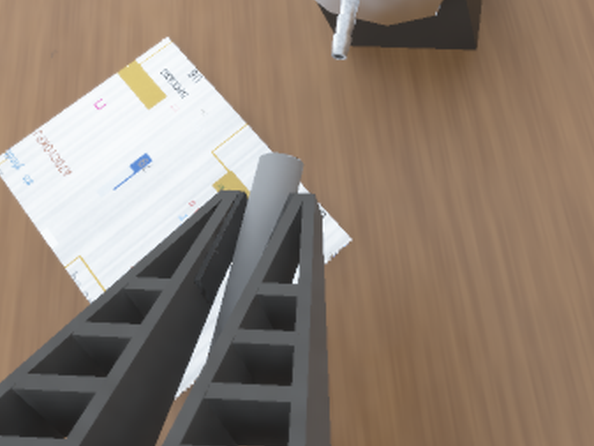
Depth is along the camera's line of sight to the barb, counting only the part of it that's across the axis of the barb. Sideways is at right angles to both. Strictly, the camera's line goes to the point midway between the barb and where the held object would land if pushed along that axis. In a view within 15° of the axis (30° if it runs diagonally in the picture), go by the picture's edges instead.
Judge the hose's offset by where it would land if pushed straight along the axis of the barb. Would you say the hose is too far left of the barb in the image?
Yes
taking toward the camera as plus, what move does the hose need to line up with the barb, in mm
+6.0 mm
